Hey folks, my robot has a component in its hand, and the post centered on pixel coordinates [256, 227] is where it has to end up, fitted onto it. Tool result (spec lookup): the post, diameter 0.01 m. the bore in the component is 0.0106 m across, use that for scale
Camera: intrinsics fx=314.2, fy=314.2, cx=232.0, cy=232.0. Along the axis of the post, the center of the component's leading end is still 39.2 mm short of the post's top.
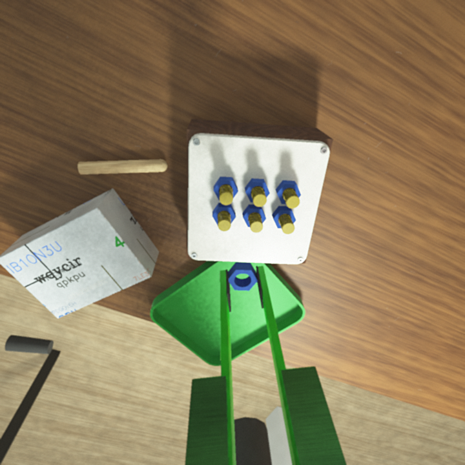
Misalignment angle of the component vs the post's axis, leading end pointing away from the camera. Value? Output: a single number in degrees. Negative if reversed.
-1.2
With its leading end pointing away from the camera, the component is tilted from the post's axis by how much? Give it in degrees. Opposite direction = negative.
-1.2
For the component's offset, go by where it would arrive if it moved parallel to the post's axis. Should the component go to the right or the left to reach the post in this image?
The right
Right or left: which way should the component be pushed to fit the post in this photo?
It should be pushed to the right.
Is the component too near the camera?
No
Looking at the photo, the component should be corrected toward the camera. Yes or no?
Yes
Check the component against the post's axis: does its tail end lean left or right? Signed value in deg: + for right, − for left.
-1.8
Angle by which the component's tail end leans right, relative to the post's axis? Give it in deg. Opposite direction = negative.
-1.8
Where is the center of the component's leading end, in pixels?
(242, 272)
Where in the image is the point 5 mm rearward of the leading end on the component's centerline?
(242, 277)
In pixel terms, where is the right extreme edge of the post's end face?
(263, 226)
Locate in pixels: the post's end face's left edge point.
(250, 228)
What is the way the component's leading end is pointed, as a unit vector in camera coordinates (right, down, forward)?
[-0.01, -0.50, 0.86]
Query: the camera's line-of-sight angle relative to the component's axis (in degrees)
37.6°
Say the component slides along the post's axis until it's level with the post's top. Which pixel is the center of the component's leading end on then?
(238, 240)
